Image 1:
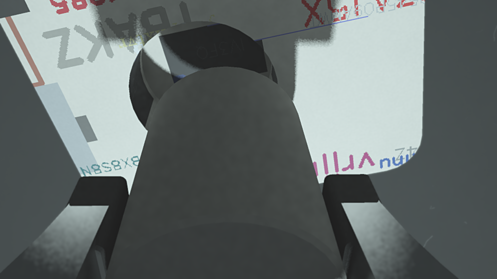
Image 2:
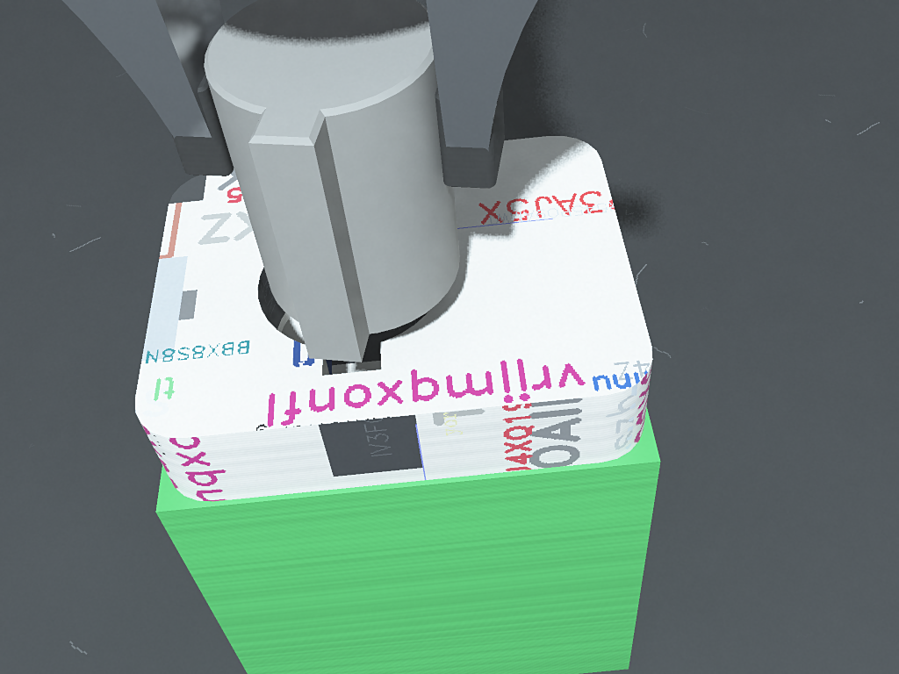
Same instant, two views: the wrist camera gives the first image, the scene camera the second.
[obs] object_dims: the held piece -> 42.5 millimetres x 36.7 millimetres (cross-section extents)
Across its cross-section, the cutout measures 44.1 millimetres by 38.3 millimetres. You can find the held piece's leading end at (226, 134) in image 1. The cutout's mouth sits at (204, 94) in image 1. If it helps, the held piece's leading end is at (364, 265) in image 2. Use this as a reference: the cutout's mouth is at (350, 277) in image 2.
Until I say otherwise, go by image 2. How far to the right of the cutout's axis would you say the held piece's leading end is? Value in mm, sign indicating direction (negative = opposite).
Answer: +3.1

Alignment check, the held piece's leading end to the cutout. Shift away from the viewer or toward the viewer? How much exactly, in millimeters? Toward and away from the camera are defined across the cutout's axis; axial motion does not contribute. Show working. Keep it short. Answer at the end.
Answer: Image 2: leading end at (364, 265), cutout at (350, 277)
Image 1: leading end at (226, 134), cutout at (204, 94)
Let g be the gap along the axis, d the offset away from image 2's camera, and s the offset to the right in image 2
s ≈ 3.1 mm
In image 2 it looks 1.8 mm out along the axis: 0.71 g + 0.7 d - 0.01 s = 1.8
In image 1 it looks 9.3 mm out along the axis: 0.45 g - 0.8 d - 0.4 s = 9.3
Solving: g = 10.0 mm, d = -7.5 mm
So: 7.5 mm away

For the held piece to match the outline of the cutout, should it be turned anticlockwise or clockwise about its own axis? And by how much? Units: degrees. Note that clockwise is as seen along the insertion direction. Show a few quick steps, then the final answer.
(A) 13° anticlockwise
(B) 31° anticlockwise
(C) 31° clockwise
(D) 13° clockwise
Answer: Across its leading end, its midline runs from (277, 260) to (454, 270)
Matched to the cutout, that would run from (274, 274) to (454, 256)
So it's rolled about 13° clockwise
So: A

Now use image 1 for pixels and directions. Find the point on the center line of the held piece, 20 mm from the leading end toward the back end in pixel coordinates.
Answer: (226, 185)

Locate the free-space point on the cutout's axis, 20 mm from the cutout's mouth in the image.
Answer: (200, 135)

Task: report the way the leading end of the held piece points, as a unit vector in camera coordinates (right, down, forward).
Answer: [-0.05, -0.54, 0.84]

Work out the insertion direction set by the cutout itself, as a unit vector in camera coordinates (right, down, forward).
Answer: [-0.05, -0.54, 0.84]

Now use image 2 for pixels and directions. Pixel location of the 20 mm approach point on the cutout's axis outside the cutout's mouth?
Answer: (335, 203)

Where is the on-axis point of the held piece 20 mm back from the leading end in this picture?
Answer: (349, 185)

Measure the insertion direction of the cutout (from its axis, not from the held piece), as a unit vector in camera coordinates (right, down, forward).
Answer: [0.08, 0.65, 0.75]

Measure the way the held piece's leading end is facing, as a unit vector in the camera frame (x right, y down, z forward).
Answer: [0.08, 0.65, 0.75]

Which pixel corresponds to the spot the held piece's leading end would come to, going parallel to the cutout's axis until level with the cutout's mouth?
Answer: (371, 300)

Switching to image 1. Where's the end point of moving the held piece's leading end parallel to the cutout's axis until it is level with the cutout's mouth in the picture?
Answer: (226, 114)
